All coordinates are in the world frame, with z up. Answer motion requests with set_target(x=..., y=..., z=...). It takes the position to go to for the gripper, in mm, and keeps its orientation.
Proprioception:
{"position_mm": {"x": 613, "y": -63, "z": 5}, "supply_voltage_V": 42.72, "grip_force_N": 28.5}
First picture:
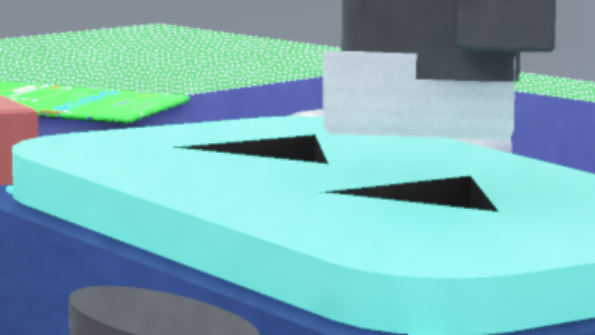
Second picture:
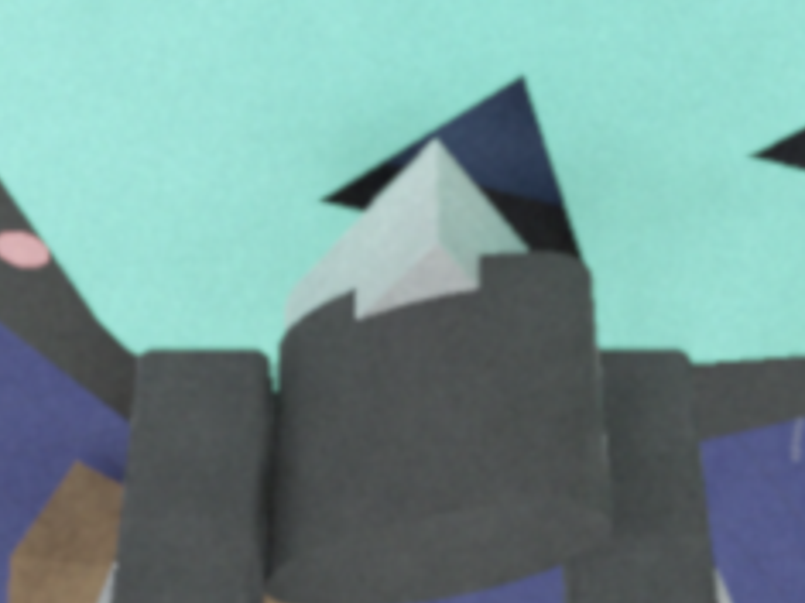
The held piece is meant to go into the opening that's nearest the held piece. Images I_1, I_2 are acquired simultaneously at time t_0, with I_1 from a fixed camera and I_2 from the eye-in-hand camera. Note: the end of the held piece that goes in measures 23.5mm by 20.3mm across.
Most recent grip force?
28.5 N
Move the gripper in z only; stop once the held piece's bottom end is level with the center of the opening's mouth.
set_target(x=613, y=-63, z=-3)
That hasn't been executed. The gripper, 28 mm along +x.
set_target(x=641, y=-63, z=5)
